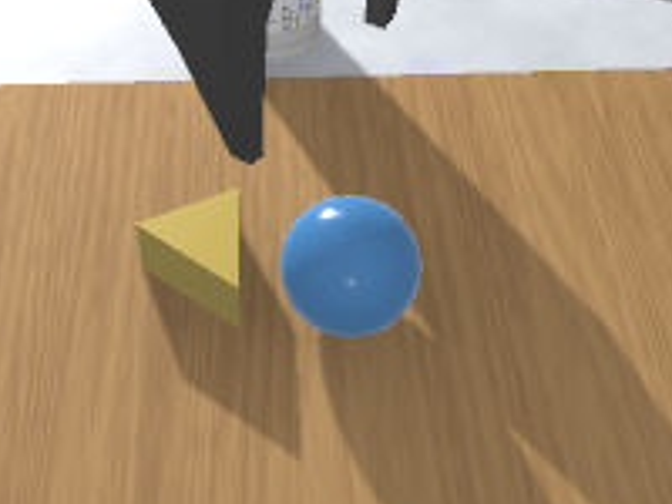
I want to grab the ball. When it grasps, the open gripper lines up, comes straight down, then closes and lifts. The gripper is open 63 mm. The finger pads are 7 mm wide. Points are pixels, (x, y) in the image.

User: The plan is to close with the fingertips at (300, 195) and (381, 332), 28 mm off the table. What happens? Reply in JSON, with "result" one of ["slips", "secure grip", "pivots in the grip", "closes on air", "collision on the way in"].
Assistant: {"result": "secure grip"}
